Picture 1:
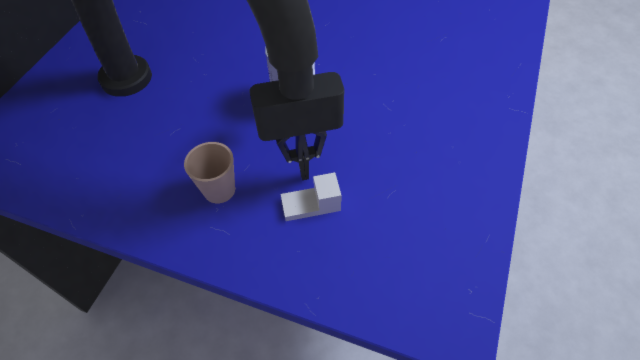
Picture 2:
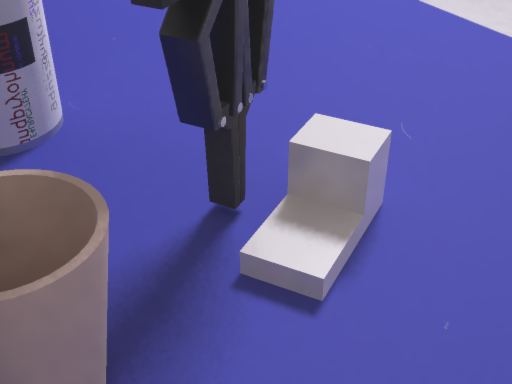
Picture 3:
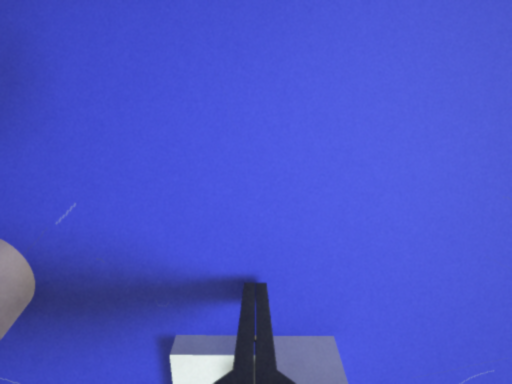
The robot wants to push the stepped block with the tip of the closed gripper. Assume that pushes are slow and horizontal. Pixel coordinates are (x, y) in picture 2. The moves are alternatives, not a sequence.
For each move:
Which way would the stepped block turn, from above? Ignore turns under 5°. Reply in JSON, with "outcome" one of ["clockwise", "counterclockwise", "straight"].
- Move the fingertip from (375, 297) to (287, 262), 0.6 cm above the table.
{"outcome": "clockwise"}
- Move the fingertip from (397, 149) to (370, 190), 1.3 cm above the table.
{"outcome": "clockwise"}
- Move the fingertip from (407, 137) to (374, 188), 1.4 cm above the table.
{"outcome": "clockwise"}
